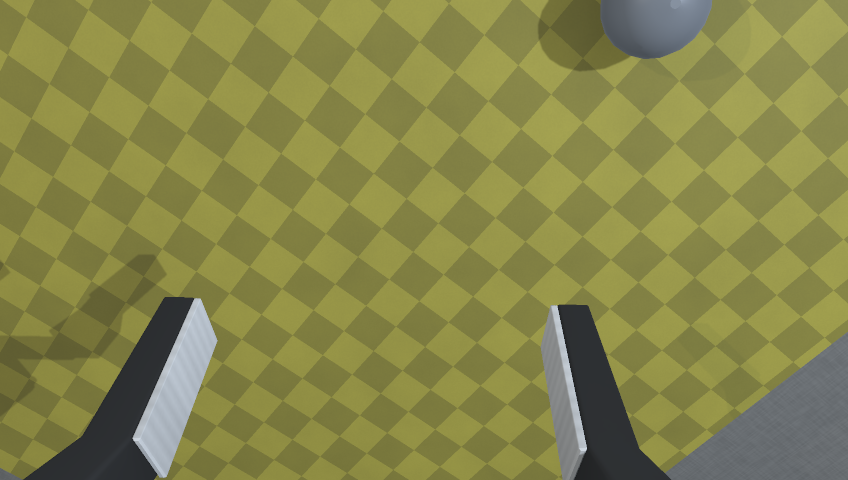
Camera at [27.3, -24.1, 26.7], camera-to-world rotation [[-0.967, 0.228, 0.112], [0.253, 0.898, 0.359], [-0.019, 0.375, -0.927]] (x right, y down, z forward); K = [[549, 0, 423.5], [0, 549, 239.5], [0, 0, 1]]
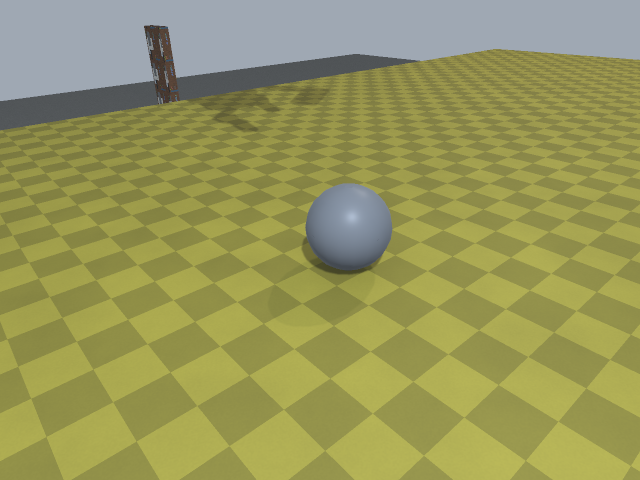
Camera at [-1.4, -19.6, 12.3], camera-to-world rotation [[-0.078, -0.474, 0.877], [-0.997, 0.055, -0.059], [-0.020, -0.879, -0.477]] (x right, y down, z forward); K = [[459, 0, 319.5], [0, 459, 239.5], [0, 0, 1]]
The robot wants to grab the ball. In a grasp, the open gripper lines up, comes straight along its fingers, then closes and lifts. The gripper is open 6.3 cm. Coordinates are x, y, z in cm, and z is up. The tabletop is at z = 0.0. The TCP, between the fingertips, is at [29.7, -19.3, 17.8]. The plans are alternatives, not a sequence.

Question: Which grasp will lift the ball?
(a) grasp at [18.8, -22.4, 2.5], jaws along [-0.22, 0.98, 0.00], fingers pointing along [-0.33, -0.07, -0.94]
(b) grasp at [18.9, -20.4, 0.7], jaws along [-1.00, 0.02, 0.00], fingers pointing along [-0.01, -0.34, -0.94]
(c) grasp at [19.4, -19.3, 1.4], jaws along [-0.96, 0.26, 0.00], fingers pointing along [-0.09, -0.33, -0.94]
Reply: (a)
